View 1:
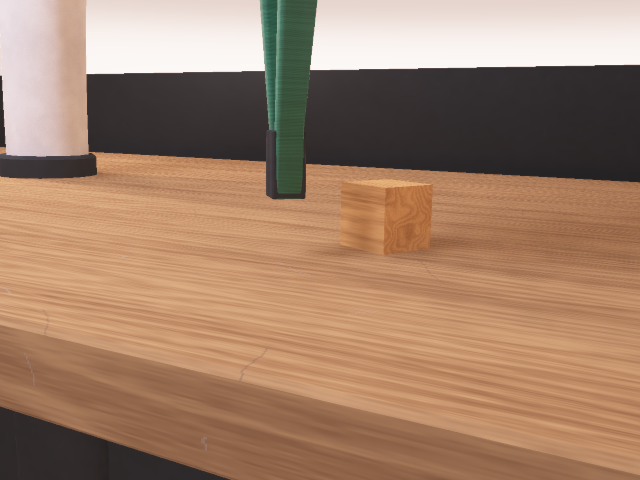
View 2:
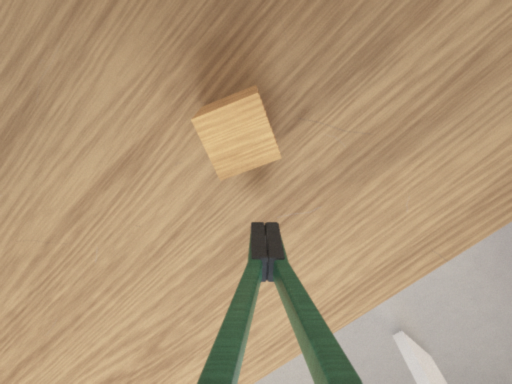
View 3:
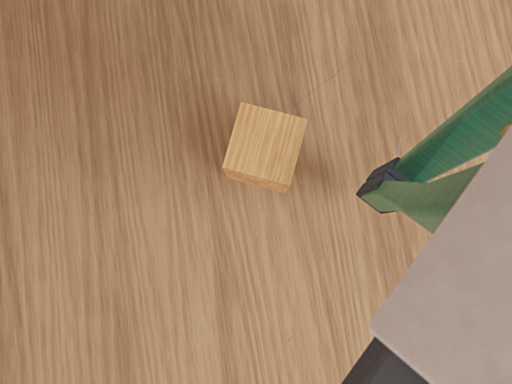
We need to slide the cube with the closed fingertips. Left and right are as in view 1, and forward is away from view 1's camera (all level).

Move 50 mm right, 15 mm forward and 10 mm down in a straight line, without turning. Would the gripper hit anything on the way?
Yes.
